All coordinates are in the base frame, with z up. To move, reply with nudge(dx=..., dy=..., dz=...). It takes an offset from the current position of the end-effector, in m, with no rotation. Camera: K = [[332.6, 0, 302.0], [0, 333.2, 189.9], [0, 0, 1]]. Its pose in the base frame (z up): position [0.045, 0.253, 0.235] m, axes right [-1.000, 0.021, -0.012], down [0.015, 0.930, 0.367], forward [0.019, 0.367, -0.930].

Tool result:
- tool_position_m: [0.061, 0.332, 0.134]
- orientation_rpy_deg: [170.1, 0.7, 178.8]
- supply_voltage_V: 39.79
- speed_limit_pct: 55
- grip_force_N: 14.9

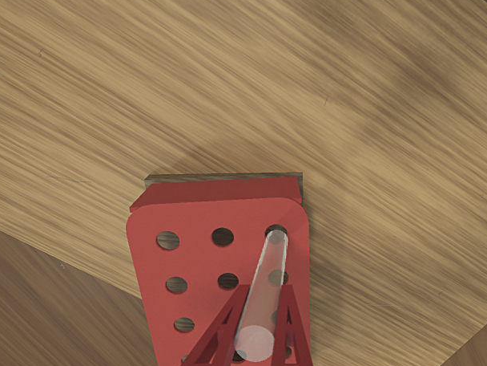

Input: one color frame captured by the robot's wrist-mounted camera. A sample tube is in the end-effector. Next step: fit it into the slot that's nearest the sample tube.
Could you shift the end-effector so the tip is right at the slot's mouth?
nudge(dx=0.001, dy=0.001, dz=-0.007)
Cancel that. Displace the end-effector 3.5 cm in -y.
nudge(dx=0.000, dy=-0.035, dz=0.000)
